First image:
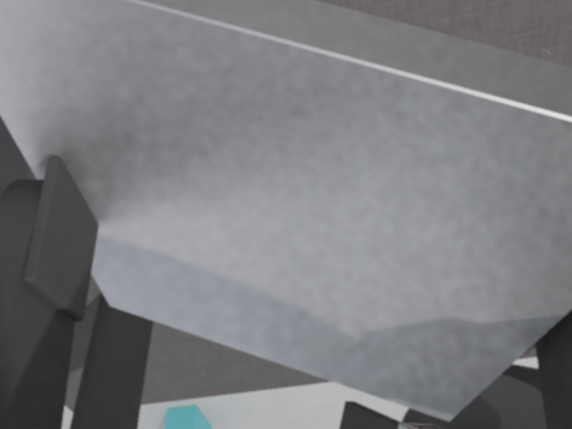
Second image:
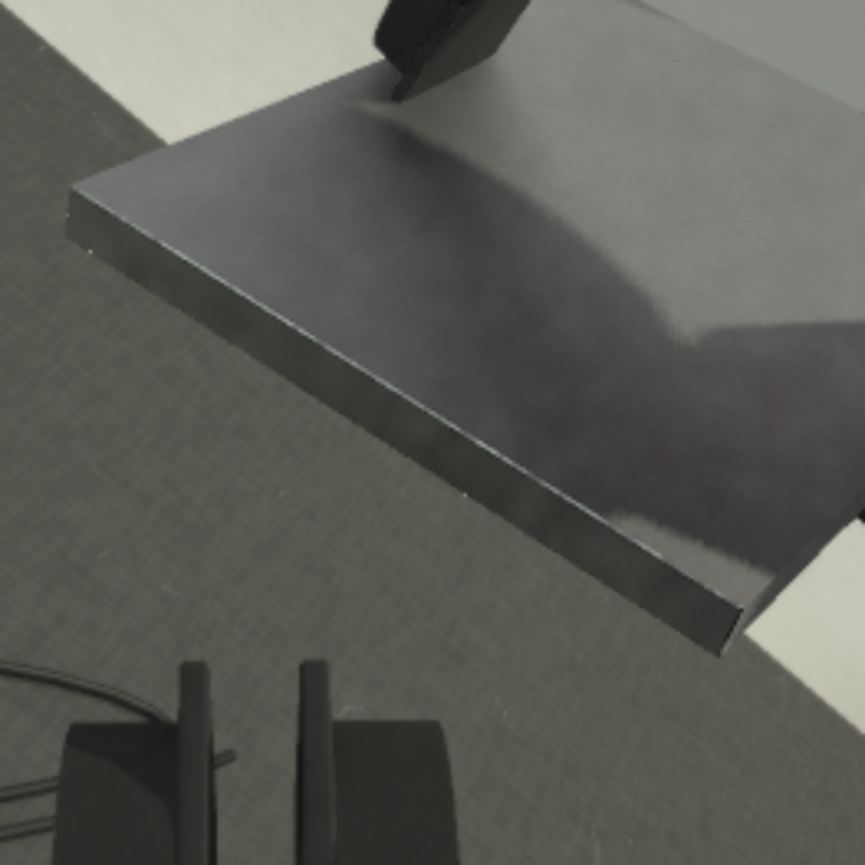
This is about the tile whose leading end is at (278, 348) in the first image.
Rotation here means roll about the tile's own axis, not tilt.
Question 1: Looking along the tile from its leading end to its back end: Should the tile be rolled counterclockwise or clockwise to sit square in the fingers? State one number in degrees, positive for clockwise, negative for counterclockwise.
18
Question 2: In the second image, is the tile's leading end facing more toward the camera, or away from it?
Toward
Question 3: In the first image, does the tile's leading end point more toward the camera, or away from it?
Away
